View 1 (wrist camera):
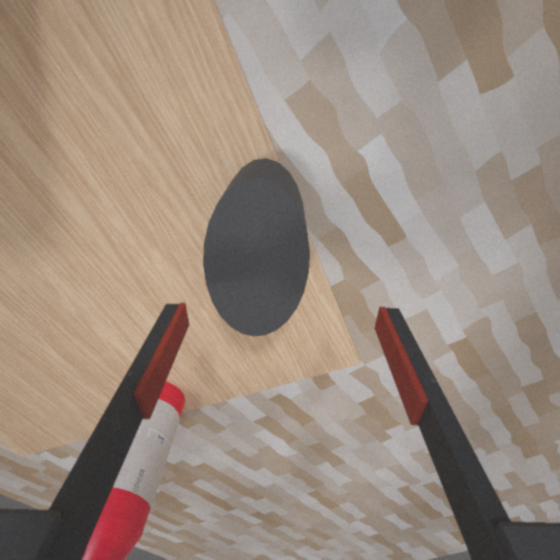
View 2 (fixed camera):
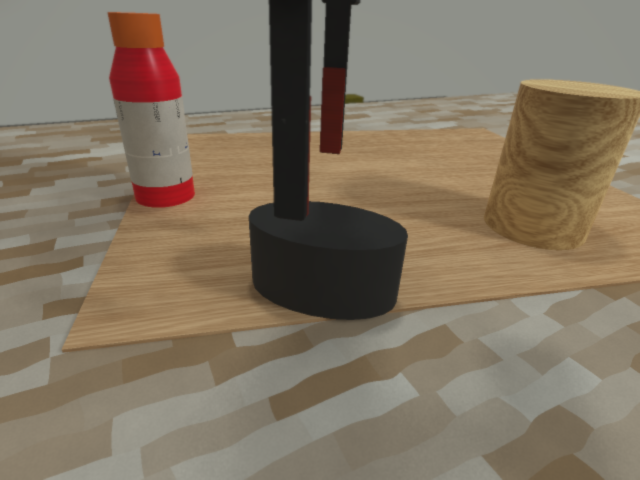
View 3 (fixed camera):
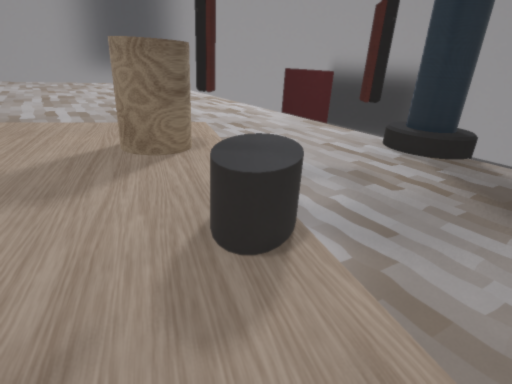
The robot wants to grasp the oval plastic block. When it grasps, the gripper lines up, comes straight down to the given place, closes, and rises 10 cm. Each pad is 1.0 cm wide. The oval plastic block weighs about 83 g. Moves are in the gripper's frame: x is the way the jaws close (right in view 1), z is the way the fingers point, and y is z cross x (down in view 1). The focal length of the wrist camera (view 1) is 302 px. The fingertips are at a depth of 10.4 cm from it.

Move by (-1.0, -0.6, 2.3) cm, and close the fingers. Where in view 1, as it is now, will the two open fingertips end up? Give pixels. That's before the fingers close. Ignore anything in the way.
(176, 266) and (338, 269)

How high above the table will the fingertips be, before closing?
3.9 cm

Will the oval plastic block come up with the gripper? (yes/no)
no
